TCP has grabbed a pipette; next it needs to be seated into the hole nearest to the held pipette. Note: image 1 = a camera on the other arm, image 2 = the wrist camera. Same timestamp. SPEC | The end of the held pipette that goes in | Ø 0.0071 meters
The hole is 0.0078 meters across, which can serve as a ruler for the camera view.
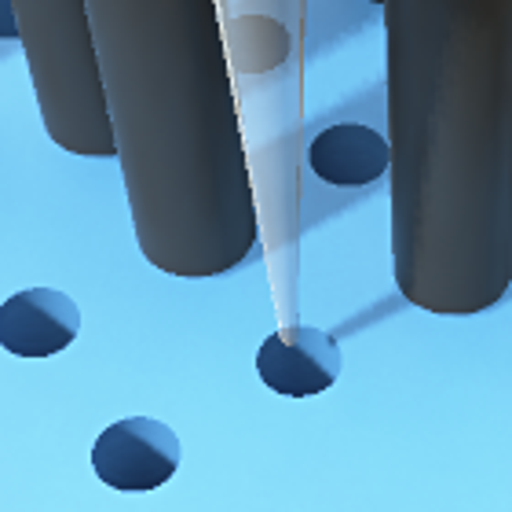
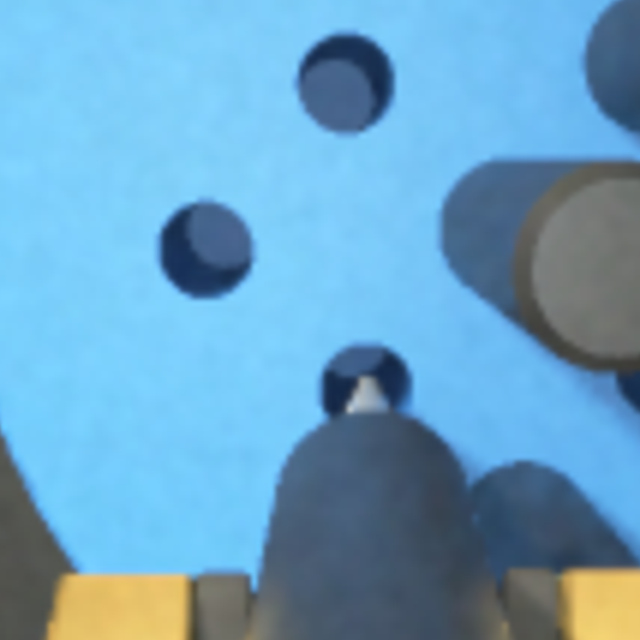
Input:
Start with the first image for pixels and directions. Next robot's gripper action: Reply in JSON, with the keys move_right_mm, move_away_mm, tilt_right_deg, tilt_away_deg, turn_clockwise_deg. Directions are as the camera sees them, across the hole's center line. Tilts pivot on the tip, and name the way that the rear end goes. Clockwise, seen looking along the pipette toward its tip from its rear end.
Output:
{"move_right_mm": 0.7, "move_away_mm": -0.3, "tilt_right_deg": -1, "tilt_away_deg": 2, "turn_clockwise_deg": 0}
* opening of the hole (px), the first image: (299, 361)
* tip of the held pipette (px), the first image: (289, 340)
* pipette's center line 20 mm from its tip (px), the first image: (277, 198)
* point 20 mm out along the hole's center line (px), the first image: (283, 217)
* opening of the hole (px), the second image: (366, 390)
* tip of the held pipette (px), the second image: (367, 385)
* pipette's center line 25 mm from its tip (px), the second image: (369, 435)
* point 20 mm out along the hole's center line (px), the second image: (375, 421)
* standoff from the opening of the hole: 3 mm
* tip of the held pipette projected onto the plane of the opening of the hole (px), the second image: (366, 381)
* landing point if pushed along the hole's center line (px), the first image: (291, 359)
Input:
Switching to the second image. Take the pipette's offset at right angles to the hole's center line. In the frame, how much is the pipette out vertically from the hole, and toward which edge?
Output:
1 mm, toward the top edge
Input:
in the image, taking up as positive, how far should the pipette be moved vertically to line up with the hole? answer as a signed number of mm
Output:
-1 mm
